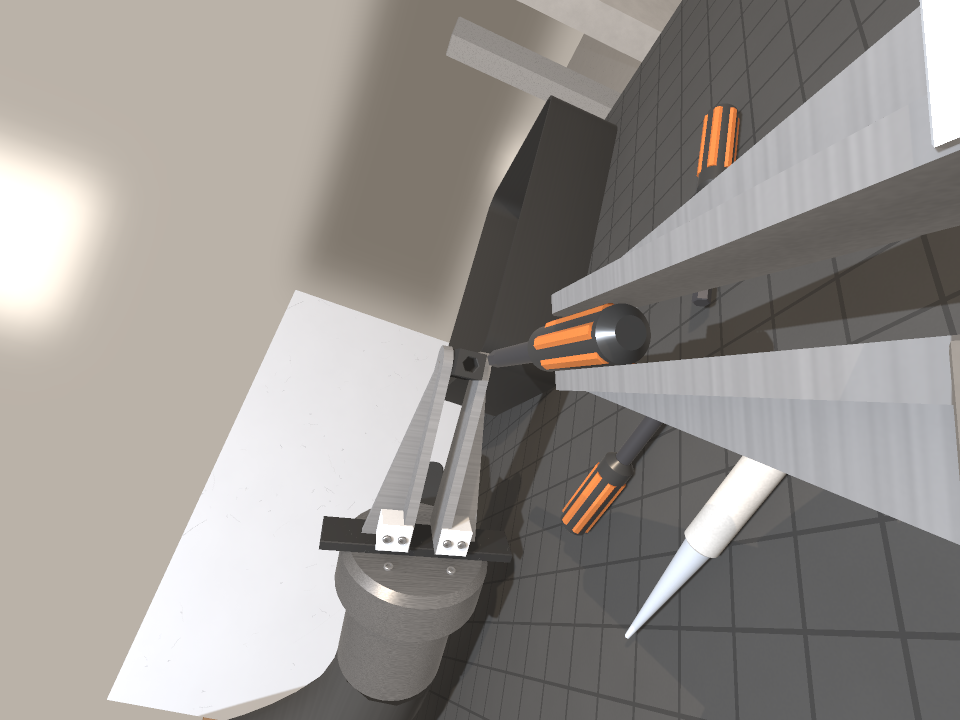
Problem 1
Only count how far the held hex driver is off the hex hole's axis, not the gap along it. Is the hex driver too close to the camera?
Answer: Yes.
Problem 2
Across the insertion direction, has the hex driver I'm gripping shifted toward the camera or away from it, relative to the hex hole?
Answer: It has shifted toward the camera.
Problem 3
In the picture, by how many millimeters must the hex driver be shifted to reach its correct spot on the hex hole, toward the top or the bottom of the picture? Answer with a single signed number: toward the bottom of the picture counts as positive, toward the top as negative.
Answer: +2 mm
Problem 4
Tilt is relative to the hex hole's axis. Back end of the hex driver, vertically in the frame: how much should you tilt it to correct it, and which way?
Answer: 2°, down
